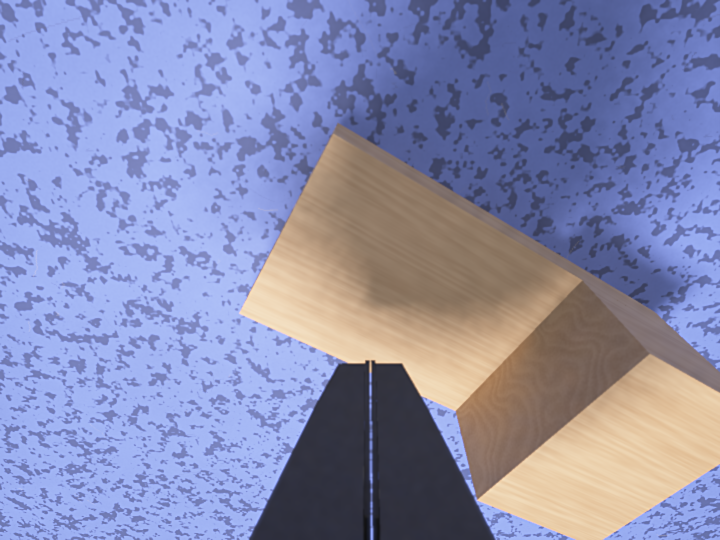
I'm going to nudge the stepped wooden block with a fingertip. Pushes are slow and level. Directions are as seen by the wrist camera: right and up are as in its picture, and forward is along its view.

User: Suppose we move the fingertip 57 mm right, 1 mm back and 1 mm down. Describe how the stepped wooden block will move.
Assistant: It slides, and turns clockwise by about 5° (seen from above).
